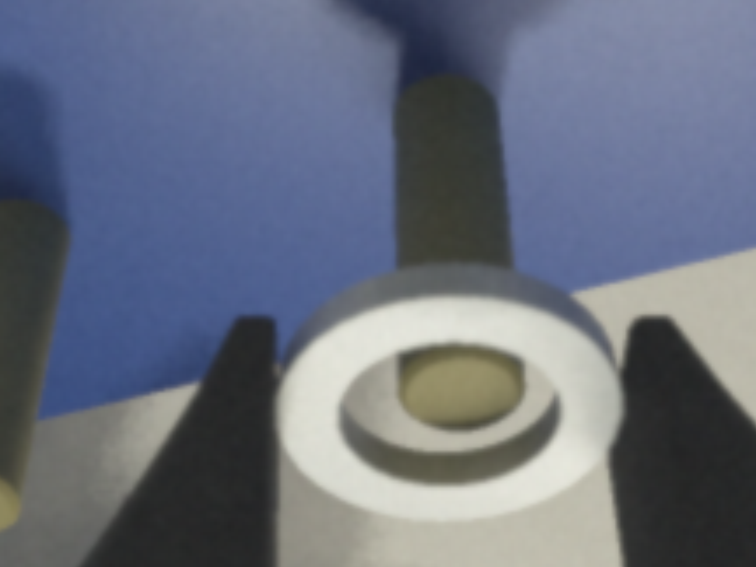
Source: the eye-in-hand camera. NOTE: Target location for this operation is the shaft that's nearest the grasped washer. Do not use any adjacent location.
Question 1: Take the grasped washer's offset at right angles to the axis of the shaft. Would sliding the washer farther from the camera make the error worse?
No

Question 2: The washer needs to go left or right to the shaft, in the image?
Right
